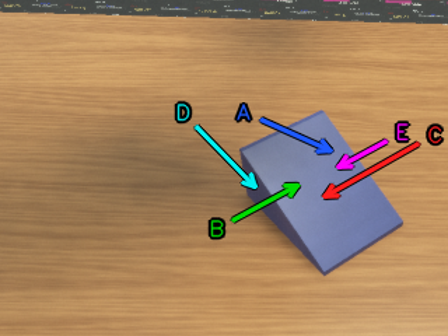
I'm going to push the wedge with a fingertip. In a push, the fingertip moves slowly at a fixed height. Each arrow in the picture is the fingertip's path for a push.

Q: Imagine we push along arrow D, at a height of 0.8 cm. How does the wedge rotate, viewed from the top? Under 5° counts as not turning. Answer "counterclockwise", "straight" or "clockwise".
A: counterclockwise
